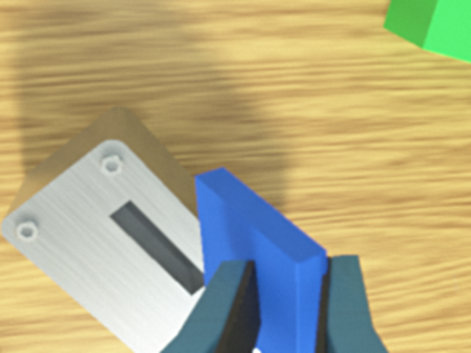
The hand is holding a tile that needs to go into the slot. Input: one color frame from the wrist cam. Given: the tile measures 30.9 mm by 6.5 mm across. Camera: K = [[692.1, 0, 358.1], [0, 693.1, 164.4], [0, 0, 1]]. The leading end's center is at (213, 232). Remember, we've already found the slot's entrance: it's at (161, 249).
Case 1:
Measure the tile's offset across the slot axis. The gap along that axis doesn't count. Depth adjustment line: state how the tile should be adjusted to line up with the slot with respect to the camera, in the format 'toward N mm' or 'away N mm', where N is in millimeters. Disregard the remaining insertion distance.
away 16.2 mm
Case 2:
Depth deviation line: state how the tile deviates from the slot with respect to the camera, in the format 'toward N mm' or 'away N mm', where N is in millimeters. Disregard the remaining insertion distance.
toward 16.2 mm
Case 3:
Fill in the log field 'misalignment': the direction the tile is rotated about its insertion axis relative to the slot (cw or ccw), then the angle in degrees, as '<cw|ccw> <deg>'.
cw 33
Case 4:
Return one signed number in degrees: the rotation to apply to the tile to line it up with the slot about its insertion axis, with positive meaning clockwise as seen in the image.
-33
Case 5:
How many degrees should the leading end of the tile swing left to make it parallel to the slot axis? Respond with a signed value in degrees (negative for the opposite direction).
-24
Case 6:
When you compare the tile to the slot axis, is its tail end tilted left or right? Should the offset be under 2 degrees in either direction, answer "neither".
Right
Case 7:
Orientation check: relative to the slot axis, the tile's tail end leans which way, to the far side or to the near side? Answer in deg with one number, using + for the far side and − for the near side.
8
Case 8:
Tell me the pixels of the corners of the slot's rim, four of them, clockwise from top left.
(108, 216), (130, 199), (211, 281), (191, 296)
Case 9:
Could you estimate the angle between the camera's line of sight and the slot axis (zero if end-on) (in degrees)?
26
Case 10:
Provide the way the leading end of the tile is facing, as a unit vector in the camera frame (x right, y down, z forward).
[-0.63, -0.40, 0.67]
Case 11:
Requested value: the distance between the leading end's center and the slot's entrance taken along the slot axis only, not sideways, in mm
26.8
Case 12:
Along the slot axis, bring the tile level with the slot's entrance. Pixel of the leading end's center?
(206, 187)
